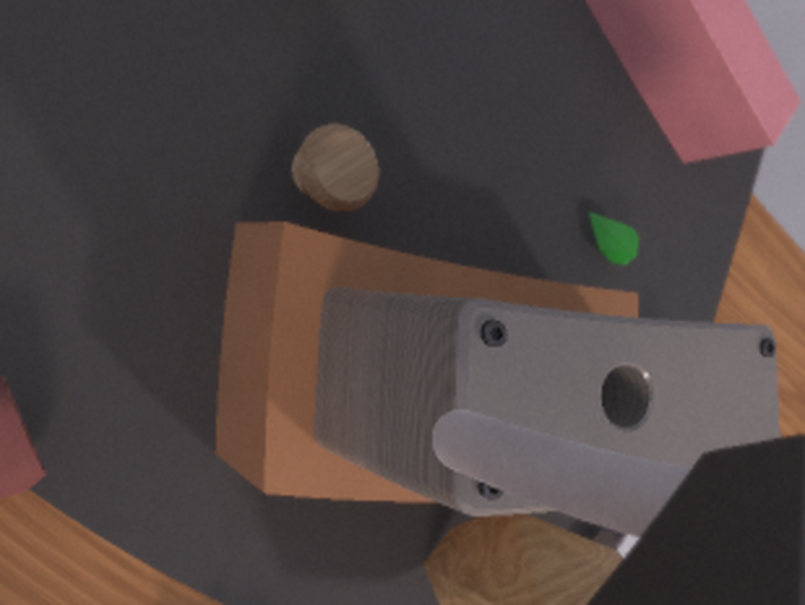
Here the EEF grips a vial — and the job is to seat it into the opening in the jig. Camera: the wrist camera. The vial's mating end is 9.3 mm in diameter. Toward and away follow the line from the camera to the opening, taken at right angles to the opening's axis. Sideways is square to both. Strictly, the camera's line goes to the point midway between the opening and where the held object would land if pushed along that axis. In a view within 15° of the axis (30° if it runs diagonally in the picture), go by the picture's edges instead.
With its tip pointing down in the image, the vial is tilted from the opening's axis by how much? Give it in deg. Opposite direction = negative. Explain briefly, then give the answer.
Tip at (457,438)
30 mm back along its center line: (609,489)
If it were straight, that would be at (603,474)
The difference has a component of 14.5 px down in the image
At about 8.12 px/mm, that's 14.5 / 8.12 = 1.8 mm
Its tail end leans asin(1.8 / 30) = 3° that way, so its tip points up in the image
Answer: -3
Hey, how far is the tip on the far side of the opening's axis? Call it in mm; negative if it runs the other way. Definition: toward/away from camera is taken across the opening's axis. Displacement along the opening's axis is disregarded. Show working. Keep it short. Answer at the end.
Tip at (457,438), opening at (628,396)
Gap along the axis ≈ 7.9 mm
Pushed straight in, it lands at (428,429)
Its miss has a component of 193.9 px closer to the camera
Scale that way ≈ 4.88 px/mm
Offset = 193.9 / 4.88 = 39.7 mm
Answer: -39.7
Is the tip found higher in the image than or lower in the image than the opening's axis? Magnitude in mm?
12.0 mm lower
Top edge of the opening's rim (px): (631,365)
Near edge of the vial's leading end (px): (432,433)
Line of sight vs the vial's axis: 36 deg
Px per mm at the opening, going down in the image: 5.2
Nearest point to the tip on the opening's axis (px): (660,399)
